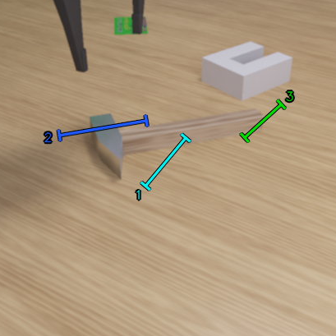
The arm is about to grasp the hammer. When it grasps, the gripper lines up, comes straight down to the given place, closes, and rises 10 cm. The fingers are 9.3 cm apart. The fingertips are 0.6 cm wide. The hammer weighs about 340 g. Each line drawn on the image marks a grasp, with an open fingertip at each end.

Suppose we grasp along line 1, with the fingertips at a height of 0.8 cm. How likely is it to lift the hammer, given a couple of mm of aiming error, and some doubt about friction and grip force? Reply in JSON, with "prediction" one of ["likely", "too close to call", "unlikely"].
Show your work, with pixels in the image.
Open fingertips: [145, 186] and [185, 137]
Way in: a finger hits the hammer at [187, 130].
Answer: {"prediction": "unlikely"}
